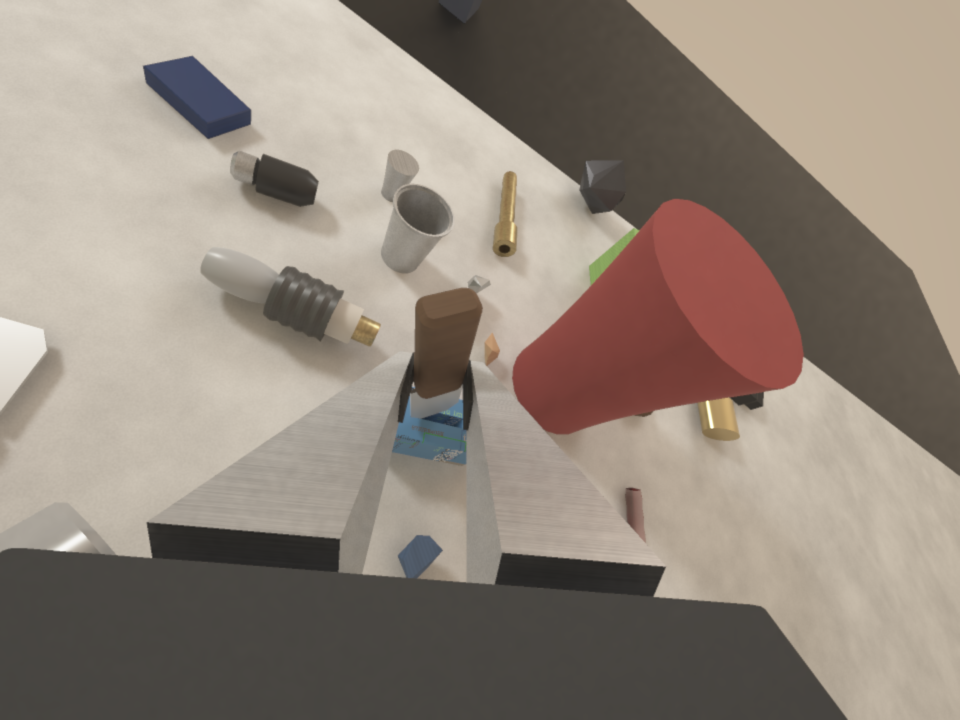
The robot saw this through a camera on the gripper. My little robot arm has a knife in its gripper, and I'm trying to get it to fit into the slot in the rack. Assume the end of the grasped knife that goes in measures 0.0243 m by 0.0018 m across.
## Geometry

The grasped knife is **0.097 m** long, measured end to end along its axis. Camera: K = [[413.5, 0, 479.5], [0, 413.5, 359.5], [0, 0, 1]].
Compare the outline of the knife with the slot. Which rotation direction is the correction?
Clockwise

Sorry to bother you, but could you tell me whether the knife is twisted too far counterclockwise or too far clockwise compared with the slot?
Counterclockwise

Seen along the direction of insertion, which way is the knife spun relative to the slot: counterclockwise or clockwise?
It's spun counterclockwise.

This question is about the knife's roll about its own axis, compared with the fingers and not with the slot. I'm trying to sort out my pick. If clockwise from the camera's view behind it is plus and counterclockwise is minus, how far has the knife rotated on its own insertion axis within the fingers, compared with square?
-26°

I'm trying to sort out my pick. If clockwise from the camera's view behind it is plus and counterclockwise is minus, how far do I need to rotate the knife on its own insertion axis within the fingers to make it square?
26°

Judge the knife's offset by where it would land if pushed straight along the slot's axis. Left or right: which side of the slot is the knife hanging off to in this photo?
left

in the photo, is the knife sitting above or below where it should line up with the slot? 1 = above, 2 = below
1

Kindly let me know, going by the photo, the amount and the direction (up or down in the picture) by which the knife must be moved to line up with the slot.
Down, 0.9 mm

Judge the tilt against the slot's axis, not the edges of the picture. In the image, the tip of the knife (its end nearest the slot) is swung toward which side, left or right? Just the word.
right

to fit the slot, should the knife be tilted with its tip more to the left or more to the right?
left

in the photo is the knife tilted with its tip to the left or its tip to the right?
right
